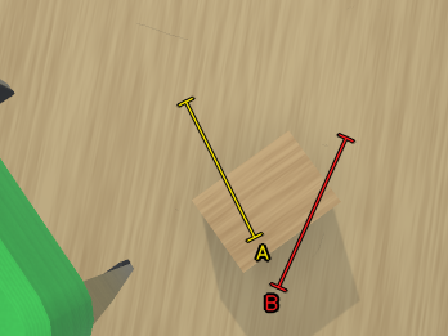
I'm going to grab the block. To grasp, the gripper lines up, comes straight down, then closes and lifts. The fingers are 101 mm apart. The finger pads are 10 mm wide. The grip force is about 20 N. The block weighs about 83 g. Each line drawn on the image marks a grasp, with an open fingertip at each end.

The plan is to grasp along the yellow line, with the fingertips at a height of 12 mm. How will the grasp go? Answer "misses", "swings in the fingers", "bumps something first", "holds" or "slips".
bumps something first
